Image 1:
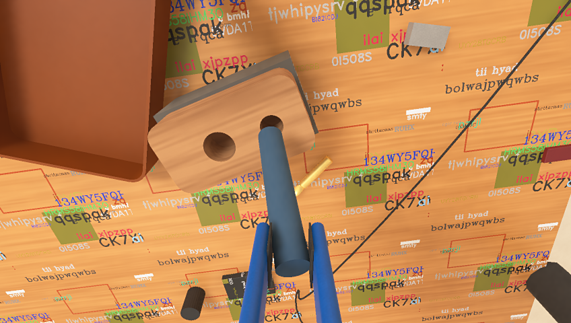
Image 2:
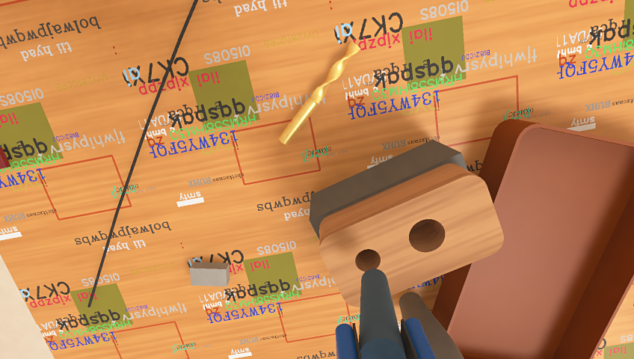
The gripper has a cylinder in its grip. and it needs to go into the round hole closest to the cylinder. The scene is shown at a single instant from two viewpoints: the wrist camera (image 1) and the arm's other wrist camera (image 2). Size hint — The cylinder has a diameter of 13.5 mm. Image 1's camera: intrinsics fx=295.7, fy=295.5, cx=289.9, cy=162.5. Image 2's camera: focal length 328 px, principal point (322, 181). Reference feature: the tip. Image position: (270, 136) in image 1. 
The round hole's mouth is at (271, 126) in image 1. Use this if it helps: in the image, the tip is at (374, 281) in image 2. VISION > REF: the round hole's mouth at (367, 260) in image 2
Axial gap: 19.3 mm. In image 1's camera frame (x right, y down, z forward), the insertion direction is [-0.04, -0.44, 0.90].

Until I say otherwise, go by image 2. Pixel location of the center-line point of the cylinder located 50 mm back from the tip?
(378, 320)
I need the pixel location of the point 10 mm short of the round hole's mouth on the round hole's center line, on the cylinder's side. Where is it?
(370, 270)
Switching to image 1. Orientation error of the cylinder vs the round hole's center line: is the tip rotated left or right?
left
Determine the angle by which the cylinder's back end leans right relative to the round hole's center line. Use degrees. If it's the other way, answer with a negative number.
8.6
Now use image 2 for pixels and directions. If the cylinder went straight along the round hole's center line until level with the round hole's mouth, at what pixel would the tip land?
(368, 262)
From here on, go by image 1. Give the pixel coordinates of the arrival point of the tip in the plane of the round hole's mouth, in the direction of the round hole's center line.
(270, 124)
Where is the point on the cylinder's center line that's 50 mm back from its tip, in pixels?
(282, 207)
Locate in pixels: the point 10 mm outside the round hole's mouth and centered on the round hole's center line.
(271, 132)
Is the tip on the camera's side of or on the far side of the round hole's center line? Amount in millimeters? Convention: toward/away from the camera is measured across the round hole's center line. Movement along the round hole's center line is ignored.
camera's side, 1.0 mm
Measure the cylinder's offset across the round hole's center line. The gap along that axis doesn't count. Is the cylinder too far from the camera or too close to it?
Too close to the camera, by 1.0 mm.
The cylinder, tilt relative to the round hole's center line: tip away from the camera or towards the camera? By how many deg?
towards, 16.9°
